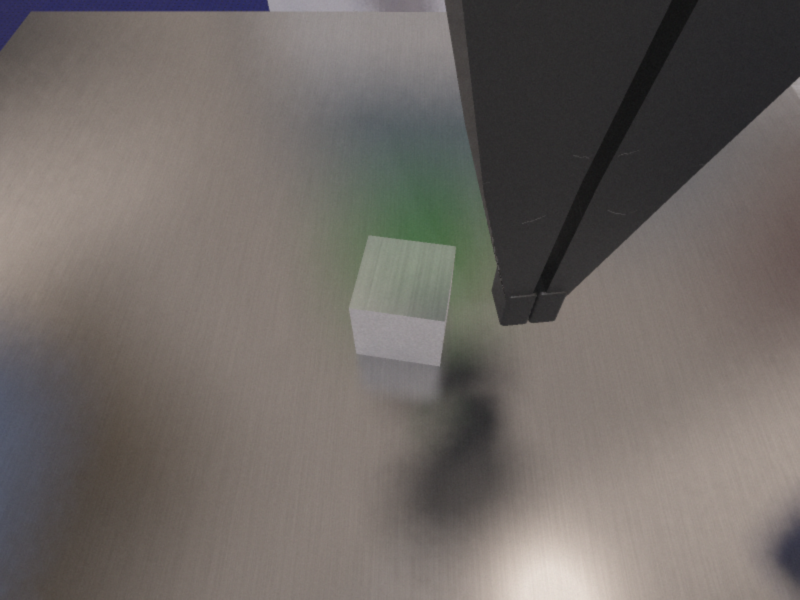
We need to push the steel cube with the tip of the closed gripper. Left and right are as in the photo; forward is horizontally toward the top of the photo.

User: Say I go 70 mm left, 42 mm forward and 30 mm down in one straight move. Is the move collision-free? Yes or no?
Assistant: No
